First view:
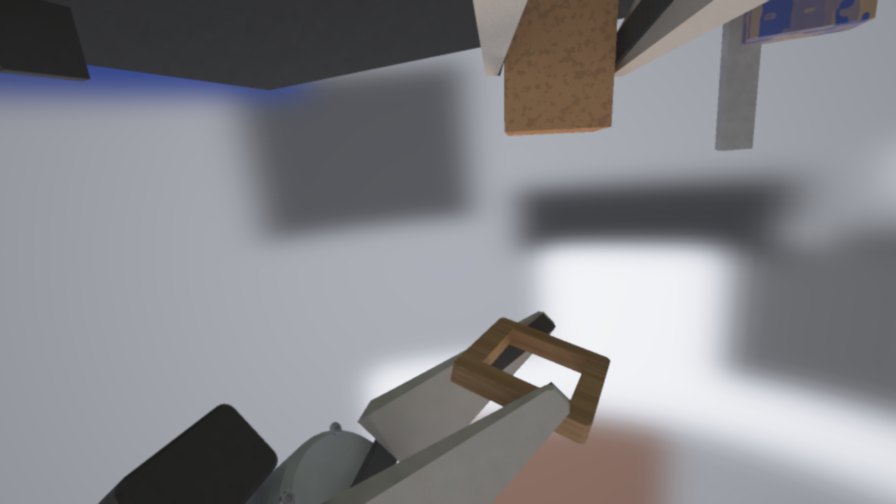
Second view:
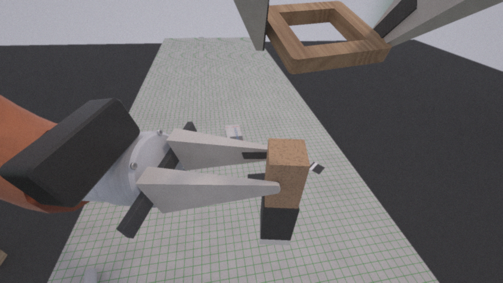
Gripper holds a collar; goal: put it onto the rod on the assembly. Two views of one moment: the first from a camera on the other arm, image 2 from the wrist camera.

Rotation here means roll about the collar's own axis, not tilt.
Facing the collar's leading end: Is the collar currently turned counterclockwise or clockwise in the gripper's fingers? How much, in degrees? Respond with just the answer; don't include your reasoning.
clockwise, 18.1°
